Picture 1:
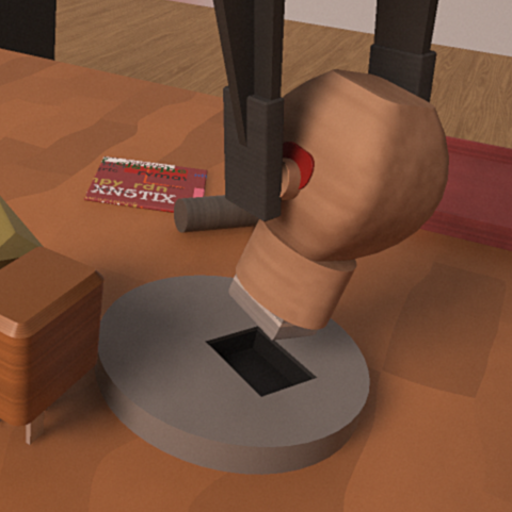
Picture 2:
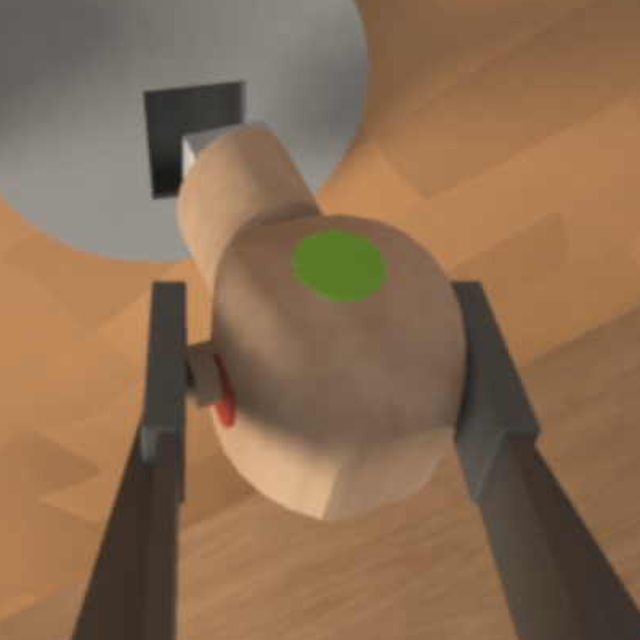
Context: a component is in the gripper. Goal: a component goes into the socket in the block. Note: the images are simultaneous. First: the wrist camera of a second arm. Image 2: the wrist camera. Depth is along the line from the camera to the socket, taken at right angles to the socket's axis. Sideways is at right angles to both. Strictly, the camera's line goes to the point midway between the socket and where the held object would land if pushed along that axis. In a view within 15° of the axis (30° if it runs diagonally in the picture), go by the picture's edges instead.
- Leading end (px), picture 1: (269, 314)
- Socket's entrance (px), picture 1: (259, 359)
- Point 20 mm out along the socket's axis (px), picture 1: (272, 307)
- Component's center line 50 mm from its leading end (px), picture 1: (341, 171)
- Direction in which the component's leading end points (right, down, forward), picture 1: [-0.25, 0.82, 0.52]
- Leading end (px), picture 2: (220, 171)
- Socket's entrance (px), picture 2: (196, 143)
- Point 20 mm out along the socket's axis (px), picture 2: (212, 198)
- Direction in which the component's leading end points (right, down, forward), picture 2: [-0.33, -0.74, 0.58]
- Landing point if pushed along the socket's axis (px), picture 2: (208, 131)
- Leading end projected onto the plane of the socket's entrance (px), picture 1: (260, 351)

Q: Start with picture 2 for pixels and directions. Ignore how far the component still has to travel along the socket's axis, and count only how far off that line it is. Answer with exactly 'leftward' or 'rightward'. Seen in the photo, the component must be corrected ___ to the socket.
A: leftward

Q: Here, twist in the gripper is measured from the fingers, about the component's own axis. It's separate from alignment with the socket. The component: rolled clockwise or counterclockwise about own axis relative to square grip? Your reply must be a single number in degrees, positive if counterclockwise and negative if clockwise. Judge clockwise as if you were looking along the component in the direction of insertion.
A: -2

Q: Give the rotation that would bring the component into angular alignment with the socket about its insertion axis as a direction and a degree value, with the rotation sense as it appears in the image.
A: anticlockwise 2 deg

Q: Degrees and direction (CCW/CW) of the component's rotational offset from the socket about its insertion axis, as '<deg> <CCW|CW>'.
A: 2 CW

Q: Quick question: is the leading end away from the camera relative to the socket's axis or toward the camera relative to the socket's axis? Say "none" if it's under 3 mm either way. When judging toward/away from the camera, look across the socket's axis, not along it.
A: none

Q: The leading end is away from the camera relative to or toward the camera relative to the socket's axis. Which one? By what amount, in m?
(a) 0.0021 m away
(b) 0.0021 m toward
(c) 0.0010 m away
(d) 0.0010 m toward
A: b

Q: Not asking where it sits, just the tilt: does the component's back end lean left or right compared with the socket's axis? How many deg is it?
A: Right, 9 deg

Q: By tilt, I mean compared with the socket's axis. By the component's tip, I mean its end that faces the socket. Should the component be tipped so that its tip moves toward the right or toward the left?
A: Its tip should move toward the right.

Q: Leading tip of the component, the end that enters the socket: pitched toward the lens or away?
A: Toward the lens

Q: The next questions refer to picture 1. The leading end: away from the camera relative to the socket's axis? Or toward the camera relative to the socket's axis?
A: Away
